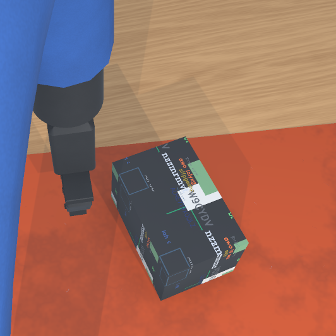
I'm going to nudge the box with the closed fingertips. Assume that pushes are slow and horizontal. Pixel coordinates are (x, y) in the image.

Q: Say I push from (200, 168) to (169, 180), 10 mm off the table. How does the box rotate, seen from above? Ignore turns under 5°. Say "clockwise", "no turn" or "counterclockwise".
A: counterclockwise
